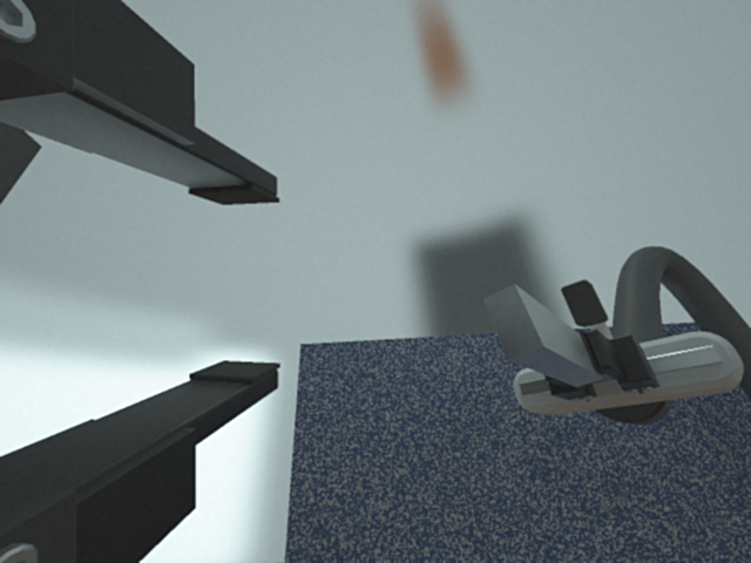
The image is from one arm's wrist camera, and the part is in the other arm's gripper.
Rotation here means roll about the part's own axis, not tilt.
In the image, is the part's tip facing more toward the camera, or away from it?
Toward
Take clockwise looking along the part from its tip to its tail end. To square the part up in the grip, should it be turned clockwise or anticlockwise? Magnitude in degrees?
7 degrees clockwise
